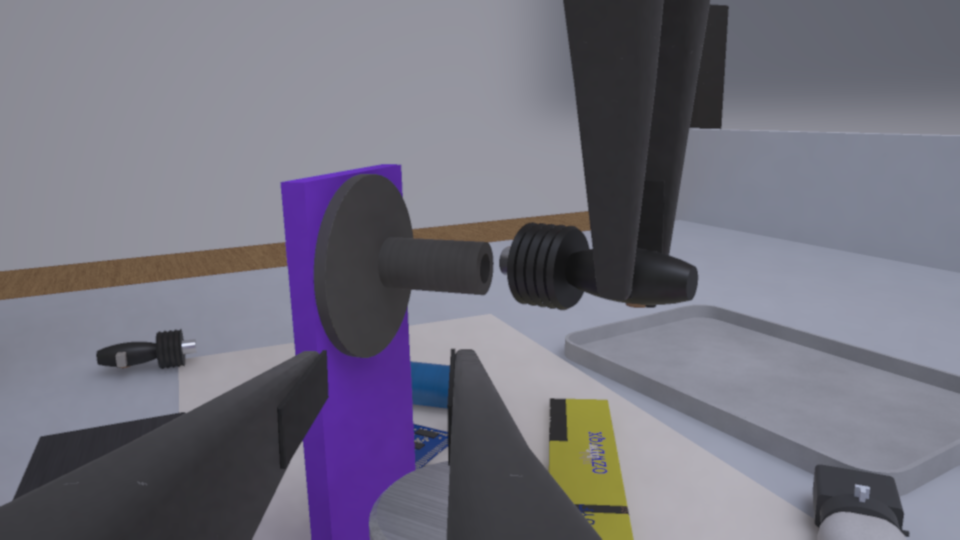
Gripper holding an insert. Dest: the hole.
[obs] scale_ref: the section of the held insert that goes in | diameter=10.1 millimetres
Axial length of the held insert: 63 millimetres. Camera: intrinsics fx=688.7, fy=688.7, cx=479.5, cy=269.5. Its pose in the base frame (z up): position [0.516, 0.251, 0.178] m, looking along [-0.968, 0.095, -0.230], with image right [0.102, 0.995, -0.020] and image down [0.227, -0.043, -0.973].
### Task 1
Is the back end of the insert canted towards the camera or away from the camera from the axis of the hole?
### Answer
Towards
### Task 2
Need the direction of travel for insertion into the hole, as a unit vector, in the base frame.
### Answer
[-0.43, -0.90, 0.00]
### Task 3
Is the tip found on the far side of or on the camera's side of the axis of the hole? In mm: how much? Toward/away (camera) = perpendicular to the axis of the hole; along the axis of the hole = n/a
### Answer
Camera's side, 1.4 mm
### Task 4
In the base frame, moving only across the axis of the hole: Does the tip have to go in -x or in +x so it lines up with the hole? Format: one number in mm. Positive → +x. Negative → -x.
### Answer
-0.6
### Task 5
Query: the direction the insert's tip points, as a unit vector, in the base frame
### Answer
[-0.66, -0.75, -0.01]
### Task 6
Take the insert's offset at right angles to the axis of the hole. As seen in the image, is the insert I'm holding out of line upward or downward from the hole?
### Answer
upward
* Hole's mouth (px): x=485, y=268
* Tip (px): x=506, y=260
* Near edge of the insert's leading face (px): x=499, y=260
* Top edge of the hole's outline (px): x=486, y=253
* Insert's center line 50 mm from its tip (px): x=647, y=277
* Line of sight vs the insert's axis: 57°
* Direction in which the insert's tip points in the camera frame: [-0.82, -0.11, 0.57]
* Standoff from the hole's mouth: 8.1 mm
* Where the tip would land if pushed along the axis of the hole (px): x=484, y=259
